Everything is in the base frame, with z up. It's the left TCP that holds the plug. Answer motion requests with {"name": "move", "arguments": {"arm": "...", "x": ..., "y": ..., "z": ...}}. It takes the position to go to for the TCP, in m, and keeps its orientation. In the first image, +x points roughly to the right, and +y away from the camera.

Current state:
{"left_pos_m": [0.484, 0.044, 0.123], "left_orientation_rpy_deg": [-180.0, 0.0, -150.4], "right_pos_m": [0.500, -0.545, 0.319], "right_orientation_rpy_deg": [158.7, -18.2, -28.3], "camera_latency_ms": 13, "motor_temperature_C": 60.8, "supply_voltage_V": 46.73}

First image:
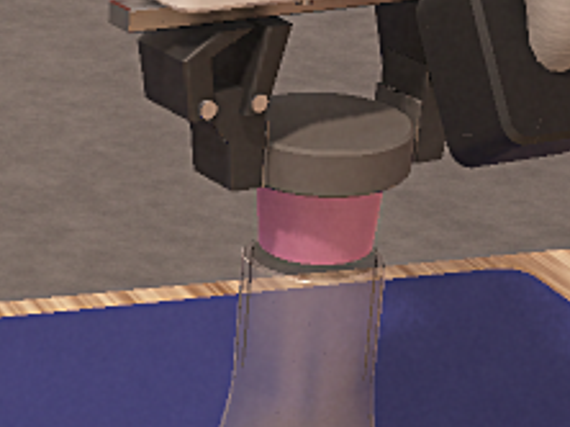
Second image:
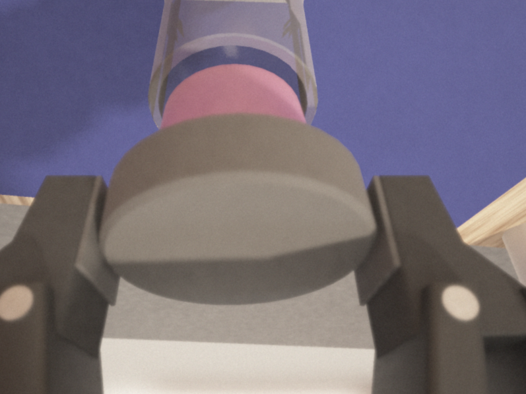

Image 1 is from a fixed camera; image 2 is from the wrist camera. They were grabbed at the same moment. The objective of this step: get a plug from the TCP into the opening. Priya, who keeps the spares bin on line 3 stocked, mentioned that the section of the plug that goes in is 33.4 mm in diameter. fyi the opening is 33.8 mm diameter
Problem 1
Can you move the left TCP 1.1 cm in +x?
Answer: {"name": "move", "arguments": {"arm": "left", "x": 0.495, "y": 0.044, "z": 0.123}}
